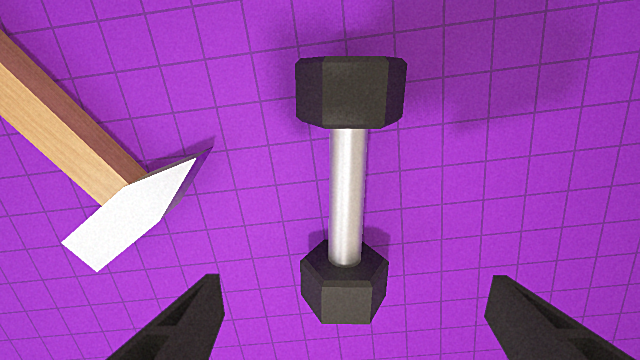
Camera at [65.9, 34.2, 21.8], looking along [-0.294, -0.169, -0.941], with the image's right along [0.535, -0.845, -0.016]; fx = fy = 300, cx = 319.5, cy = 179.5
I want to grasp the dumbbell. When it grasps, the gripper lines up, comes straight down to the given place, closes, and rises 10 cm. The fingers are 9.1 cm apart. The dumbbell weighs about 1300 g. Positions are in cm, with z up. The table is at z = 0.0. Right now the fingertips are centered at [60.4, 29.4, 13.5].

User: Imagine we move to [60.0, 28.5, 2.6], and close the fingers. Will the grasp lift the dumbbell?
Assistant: Yes

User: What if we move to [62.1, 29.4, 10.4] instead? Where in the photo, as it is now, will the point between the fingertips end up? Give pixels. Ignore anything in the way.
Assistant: [371, 216]

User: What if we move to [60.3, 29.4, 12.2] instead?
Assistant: [350, 272]

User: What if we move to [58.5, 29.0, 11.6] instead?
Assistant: [334, 299]
